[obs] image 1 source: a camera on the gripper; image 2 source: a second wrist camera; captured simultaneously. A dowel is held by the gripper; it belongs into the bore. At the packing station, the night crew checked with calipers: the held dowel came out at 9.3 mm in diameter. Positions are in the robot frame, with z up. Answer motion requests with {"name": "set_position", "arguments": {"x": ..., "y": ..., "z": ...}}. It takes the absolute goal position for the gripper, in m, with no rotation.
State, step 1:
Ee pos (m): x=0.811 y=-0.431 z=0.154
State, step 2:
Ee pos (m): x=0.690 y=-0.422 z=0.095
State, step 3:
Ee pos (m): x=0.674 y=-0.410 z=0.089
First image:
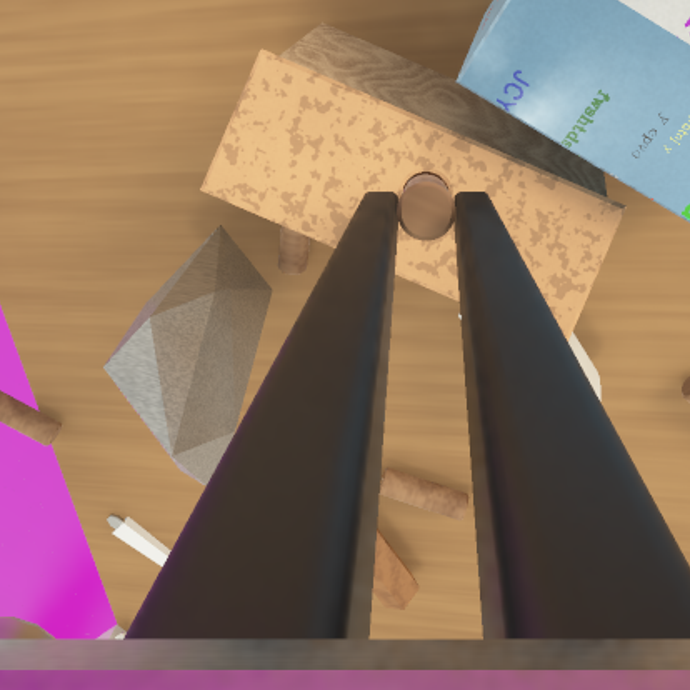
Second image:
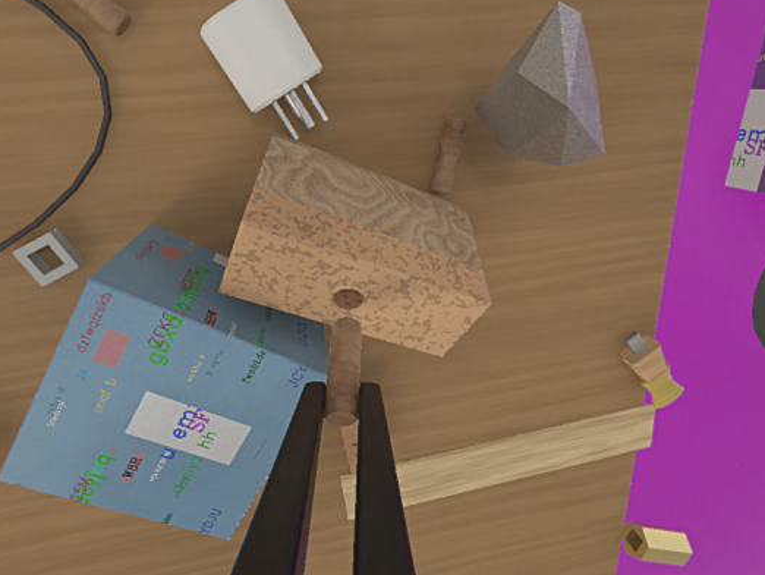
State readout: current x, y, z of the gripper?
x=0.674 y=-0.410 z=0.089
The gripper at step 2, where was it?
x=0.690 y=-0.422 z=0.095
